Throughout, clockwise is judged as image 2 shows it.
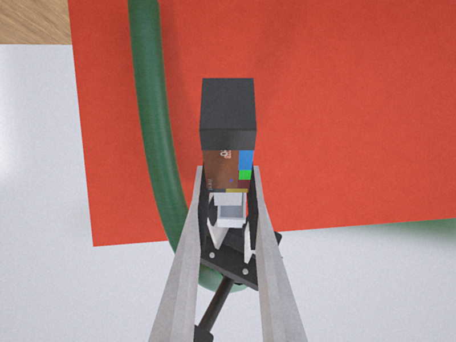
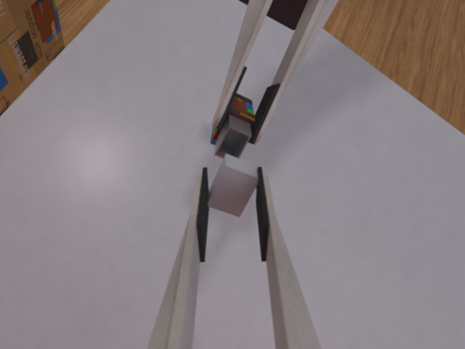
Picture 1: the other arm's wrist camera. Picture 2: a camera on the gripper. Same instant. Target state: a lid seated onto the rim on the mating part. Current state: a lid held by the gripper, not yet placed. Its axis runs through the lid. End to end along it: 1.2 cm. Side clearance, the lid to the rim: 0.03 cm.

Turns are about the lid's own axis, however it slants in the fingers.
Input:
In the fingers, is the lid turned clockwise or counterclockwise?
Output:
clockwise
